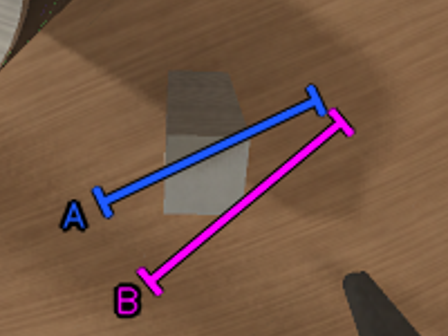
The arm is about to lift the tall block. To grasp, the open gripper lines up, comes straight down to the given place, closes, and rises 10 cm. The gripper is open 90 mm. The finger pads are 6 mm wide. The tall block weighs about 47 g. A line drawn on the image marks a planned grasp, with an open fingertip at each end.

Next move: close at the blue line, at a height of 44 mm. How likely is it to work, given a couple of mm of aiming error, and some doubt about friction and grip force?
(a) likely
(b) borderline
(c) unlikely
a
